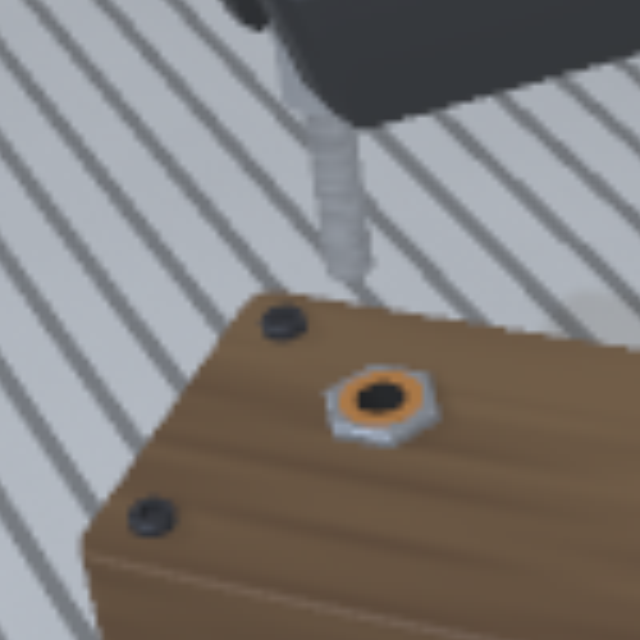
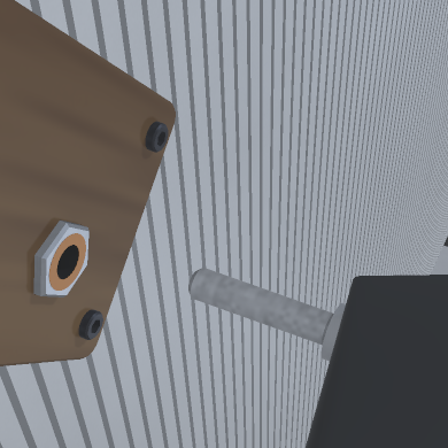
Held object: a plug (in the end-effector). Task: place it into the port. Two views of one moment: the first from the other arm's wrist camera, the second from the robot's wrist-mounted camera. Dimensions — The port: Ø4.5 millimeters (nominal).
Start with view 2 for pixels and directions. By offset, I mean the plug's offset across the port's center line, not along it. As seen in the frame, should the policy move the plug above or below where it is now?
Below
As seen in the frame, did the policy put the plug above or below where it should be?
Above
